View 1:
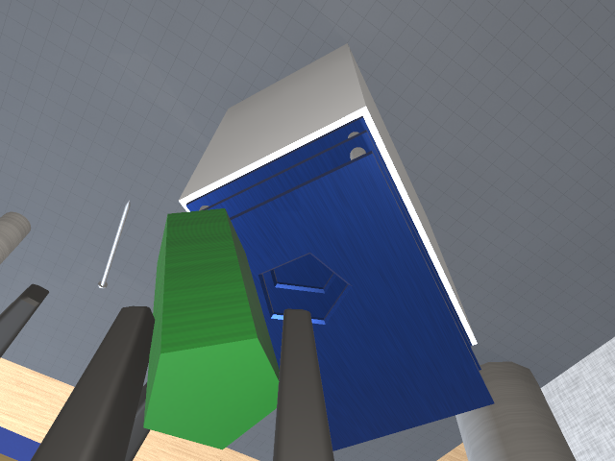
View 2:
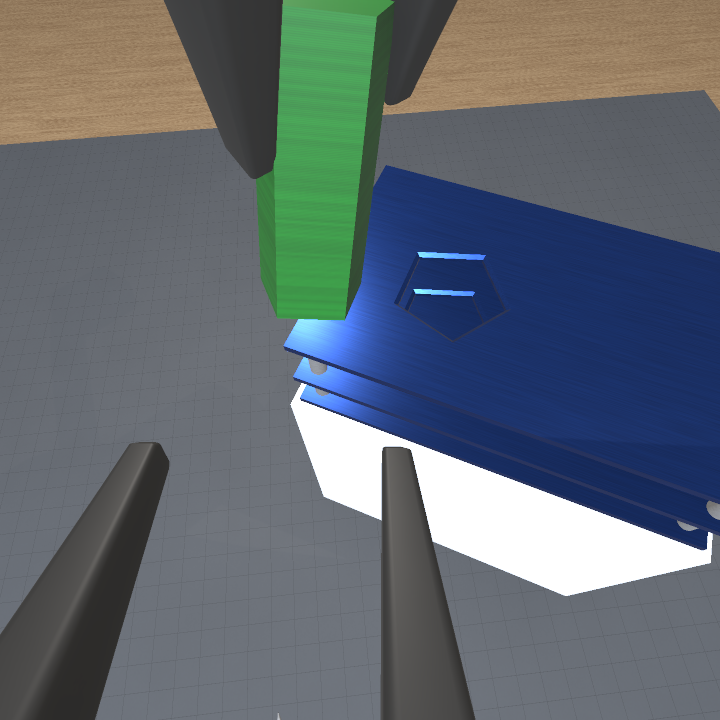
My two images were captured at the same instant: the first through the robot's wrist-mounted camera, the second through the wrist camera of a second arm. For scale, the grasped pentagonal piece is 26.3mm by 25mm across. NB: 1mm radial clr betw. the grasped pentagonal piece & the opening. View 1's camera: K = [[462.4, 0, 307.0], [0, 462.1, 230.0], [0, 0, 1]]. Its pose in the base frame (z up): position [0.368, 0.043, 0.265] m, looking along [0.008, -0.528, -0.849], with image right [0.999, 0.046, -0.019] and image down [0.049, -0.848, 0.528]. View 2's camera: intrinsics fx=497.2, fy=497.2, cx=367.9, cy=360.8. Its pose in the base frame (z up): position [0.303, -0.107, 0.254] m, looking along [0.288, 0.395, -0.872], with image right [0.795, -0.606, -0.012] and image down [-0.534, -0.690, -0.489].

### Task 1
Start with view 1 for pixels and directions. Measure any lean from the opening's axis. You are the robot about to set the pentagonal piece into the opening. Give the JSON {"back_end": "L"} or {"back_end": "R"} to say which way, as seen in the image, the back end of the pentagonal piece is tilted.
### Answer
{"back_end": "R"}
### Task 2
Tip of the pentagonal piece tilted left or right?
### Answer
Left
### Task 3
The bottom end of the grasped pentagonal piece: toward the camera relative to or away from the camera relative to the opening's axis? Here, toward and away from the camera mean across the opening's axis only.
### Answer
toward
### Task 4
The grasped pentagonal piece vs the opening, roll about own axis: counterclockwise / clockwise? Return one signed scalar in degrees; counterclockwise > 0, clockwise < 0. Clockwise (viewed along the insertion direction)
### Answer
-28
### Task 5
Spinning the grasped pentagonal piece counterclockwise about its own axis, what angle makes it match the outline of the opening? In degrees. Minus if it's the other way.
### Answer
28
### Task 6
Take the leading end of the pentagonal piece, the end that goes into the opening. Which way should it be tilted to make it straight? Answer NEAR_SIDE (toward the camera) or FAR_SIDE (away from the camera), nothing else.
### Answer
NEAR_SIDE
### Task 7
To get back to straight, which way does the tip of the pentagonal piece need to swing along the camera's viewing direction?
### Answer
Toward the camera
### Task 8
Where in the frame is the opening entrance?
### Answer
[303, 292]
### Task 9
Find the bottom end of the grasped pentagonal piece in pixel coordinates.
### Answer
[200, 245]
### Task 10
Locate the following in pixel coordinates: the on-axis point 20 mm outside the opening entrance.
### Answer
[301, 335]
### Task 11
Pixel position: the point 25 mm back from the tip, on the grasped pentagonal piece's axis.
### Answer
[205, 288]
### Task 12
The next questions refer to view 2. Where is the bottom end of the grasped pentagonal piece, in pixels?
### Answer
[311, 291]
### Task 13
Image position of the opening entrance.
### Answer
[452, 290]
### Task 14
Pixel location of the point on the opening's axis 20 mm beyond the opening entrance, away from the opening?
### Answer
[463, 238]
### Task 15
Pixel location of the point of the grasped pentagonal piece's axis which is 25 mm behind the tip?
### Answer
[315, 201]
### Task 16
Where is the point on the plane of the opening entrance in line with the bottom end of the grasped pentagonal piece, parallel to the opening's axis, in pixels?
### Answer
[313, 301]
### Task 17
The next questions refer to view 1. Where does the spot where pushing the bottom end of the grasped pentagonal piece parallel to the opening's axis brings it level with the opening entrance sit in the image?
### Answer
[204, 237]
